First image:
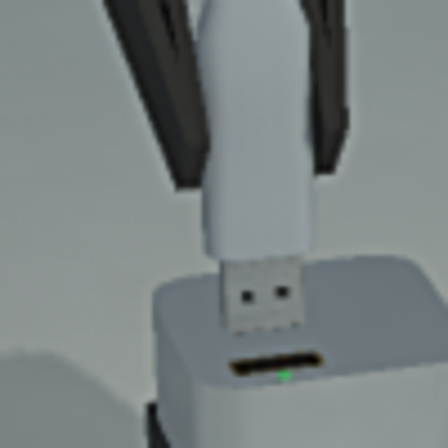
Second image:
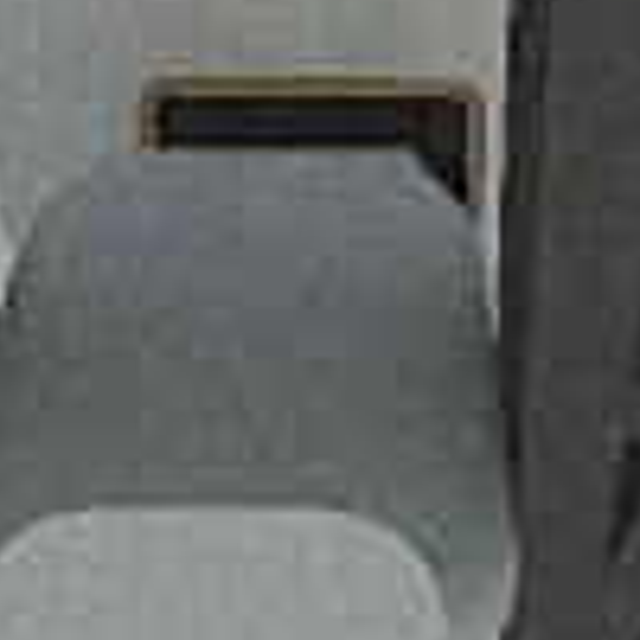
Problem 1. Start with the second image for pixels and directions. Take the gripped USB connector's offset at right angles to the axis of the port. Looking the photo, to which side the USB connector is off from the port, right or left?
Left
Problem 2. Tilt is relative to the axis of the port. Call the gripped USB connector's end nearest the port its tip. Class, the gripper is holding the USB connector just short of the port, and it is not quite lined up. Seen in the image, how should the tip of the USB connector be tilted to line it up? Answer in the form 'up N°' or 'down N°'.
up 1.6°
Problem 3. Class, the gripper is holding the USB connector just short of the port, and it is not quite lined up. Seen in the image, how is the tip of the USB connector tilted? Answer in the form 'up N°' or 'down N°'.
down 1.6°
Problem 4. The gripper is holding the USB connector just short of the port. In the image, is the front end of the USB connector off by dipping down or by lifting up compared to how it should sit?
down
